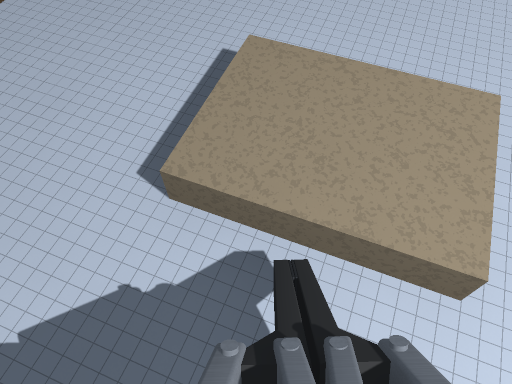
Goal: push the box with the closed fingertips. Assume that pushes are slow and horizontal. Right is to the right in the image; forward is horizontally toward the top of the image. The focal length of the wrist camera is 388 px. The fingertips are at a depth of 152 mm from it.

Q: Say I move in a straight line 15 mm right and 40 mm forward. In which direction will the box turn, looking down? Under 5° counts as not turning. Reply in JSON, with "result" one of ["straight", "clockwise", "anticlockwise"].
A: {"result": "straight"}

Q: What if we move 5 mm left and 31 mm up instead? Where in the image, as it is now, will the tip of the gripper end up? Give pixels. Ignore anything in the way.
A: (281, 240)

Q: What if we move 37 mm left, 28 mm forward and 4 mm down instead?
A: (202, 218)
